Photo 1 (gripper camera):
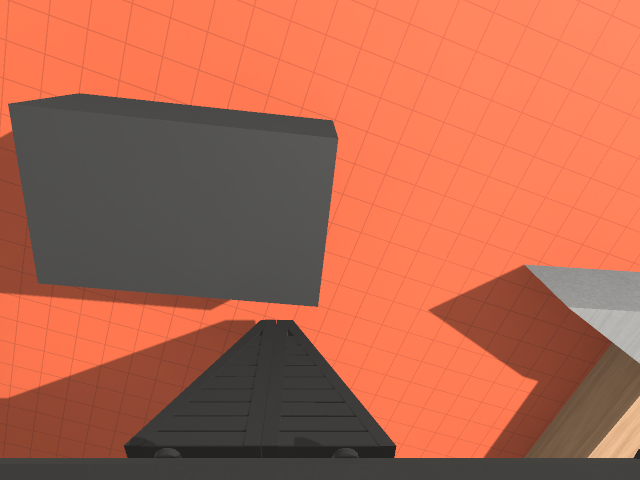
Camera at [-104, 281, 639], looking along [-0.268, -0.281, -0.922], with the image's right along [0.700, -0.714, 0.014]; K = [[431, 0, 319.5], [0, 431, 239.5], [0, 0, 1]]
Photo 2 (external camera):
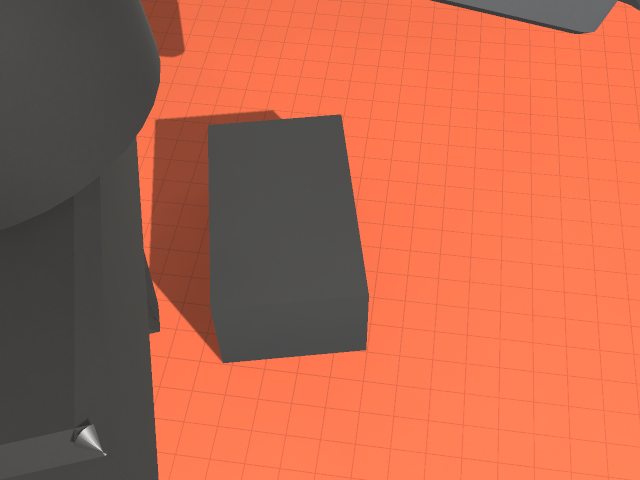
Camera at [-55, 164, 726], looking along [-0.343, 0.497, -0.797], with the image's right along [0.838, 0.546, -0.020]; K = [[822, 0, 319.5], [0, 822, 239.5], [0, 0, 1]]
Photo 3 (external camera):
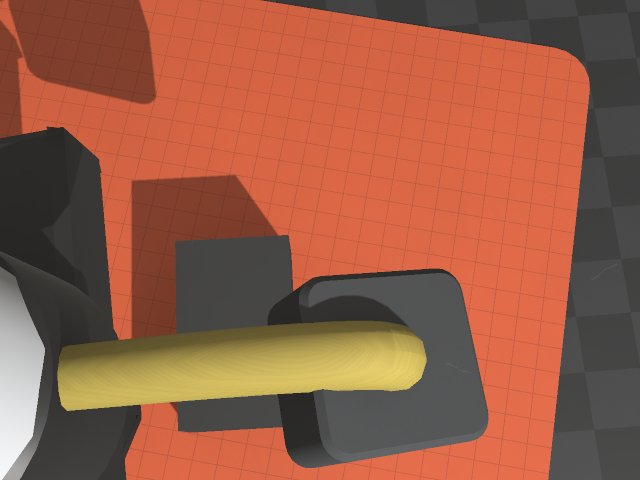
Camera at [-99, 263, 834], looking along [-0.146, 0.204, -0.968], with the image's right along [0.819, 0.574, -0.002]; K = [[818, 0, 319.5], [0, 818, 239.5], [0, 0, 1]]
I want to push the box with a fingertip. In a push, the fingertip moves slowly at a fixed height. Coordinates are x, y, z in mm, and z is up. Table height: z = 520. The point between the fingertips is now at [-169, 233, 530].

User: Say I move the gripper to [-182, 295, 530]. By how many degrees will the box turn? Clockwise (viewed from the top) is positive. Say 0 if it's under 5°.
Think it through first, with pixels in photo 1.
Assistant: The push goes from [277, 342] to [75, 240].
In photo 1, it goes mostly left.
The center of mass is at [194, 196]. Projected to the push's height, it's at [199, 191].
The push's line passes below the center of mass.
Pushing left, below the center of mass, turns it clockwise.
Answer: 16
